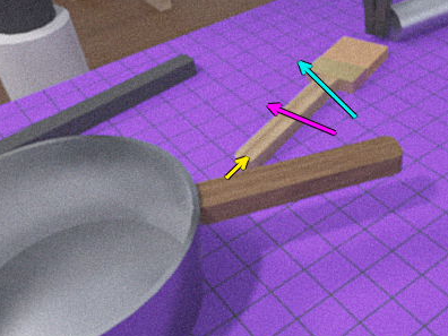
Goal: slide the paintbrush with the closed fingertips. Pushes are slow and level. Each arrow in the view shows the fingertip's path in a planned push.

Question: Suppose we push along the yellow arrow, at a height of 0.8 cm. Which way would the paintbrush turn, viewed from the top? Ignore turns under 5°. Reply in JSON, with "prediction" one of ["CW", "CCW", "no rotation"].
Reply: {"prediction": "no rotation"}
